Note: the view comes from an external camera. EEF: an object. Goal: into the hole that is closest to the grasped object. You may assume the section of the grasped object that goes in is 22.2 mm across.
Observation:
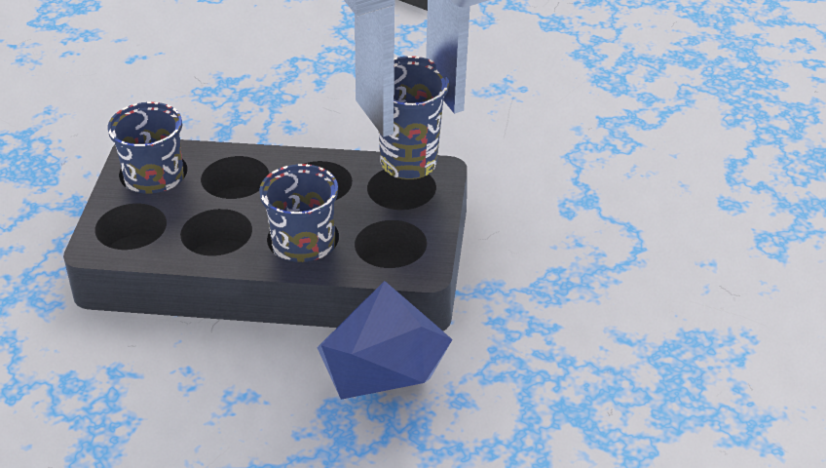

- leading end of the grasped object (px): (408, 159)
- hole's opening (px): (401, 187)
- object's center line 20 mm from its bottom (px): (409, 120)
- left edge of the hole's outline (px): (367, 188)
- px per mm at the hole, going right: 2.6
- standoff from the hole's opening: 10.3 mm
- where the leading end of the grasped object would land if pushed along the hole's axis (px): (409, 180)

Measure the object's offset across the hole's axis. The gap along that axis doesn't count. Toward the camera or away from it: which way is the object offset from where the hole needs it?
Away

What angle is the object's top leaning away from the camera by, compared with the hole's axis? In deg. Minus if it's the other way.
-4

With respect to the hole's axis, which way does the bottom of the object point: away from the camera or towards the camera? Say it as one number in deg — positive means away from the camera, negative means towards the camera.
4

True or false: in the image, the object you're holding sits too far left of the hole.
False

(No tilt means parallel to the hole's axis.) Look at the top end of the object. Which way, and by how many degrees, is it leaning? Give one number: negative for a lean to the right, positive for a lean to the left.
-2°

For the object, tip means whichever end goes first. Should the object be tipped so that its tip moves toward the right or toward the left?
Its tip should move toward the right.
